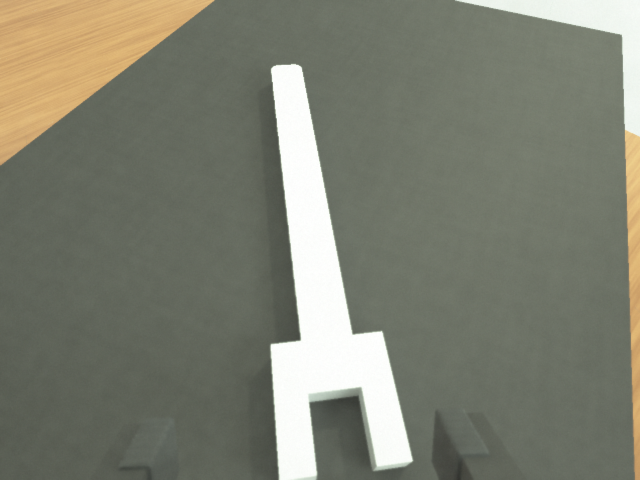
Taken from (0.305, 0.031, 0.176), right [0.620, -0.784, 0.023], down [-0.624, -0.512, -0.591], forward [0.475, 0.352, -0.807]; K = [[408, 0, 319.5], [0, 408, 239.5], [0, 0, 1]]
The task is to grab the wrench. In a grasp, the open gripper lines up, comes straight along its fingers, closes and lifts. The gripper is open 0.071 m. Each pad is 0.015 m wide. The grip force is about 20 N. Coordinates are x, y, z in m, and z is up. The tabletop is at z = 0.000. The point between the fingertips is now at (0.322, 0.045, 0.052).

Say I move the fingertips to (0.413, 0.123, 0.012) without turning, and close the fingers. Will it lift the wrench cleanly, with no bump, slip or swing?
Yes
